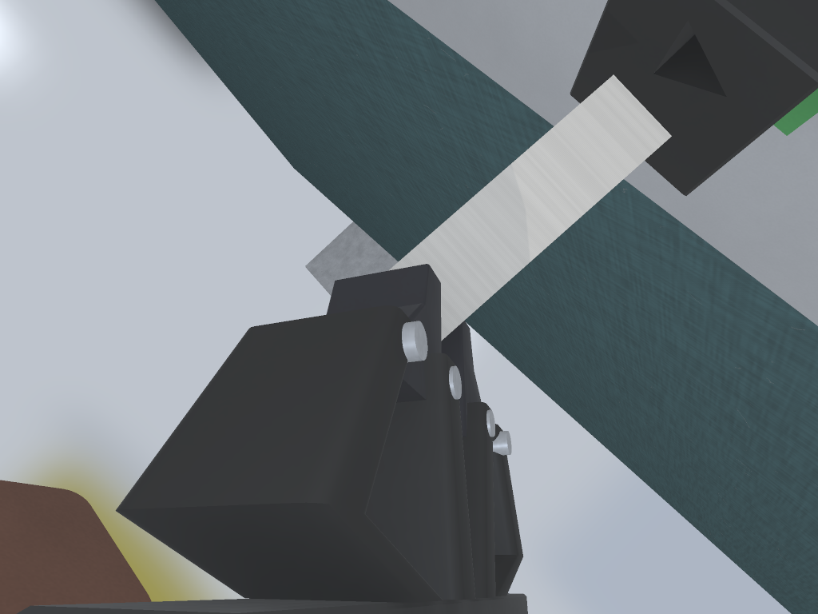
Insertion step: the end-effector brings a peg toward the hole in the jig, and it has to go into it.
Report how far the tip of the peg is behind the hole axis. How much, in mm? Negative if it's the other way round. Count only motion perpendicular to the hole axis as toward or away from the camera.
0.0

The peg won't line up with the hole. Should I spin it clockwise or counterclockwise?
Spin it 24° clockwise.

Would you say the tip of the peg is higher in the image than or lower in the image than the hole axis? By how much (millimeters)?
Higher, 0.3 mm

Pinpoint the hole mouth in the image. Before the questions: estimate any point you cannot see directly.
(688, 64)

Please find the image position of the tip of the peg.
(632, 116)

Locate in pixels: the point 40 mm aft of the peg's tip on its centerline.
(468, 260)

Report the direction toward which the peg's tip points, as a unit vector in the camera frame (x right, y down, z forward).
[0.75, -0.66, 0.06]

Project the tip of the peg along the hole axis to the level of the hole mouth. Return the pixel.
(687, 64)
